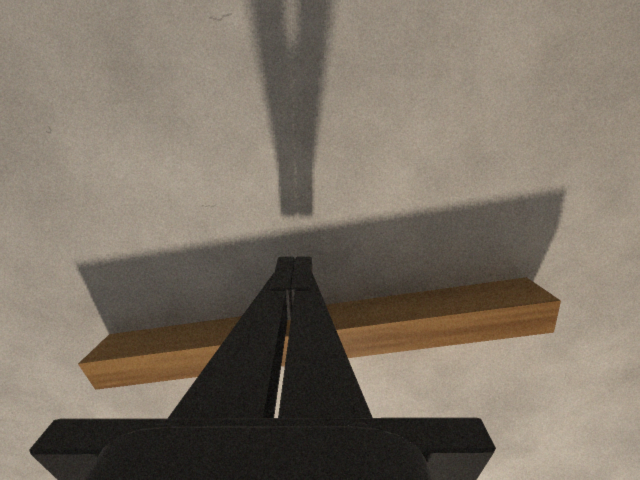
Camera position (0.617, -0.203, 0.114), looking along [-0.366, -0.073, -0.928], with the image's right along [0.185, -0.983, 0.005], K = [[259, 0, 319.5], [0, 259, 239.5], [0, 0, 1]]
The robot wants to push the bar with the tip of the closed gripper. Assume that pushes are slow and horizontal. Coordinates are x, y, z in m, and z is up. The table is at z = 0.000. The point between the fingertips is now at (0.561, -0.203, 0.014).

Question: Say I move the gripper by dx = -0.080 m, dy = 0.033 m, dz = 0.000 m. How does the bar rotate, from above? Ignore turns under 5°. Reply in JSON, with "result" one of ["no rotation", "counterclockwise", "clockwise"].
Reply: {"result": "counterclockwise"}

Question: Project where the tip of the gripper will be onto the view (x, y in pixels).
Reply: (212, 389)

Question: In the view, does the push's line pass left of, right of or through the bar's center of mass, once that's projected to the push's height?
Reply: Left of it
